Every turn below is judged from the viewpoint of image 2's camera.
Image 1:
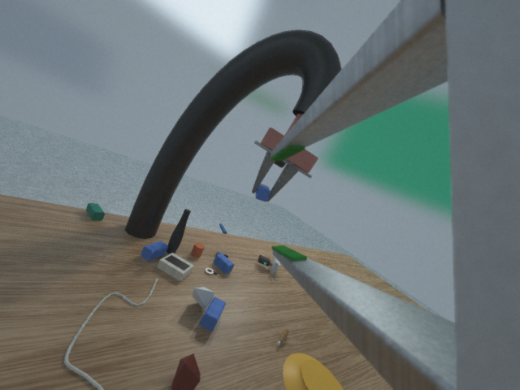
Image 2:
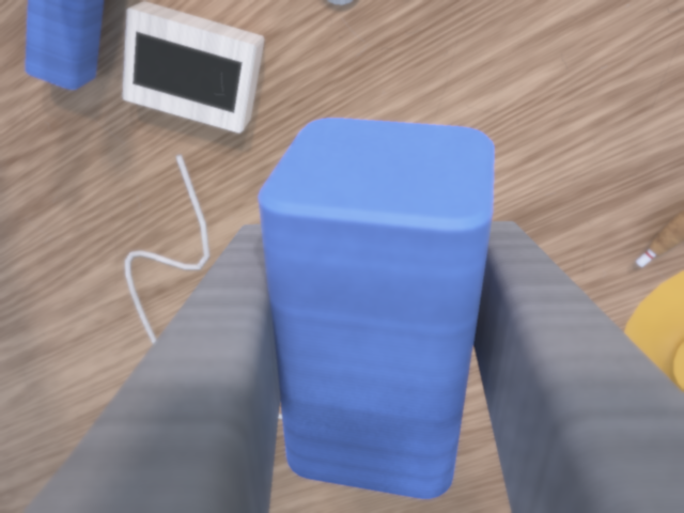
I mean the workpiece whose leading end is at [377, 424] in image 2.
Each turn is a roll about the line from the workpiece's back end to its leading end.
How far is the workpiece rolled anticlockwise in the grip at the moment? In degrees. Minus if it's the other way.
-12.1
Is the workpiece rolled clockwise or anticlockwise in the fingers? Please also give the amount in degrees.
Clockwise, 12.1 deg
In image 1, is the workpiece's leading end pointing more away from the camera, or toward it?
Toward
